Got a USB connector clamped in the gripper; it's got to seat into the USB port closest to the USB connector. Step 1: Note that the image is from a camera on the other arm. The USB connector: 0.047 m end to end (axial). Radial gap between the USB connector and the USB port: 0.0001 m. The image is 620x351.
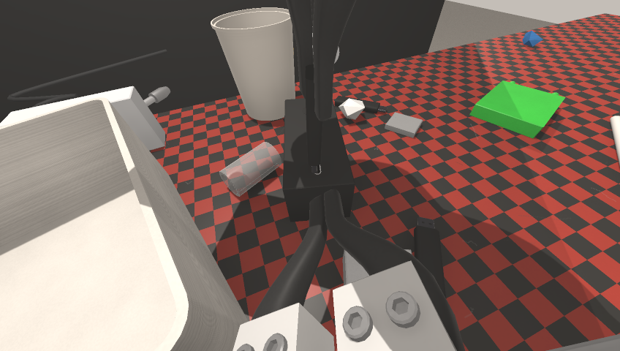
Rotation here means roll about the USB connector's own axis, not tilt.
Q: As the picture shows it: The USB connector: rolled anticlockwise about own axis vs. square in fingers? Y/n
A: No
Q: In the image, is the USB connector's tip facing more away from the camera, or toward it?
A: Away
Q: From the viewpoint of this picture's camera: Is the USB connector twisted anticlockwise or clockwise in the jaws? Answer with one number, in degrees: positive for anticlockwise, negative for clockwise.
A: -19
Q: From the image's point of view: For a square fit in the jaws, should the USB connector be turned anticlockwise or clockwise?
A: Anticlockwise
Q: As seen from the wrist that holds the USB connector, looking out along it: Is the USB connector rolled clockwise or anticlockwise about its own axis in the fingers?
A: Clockwise
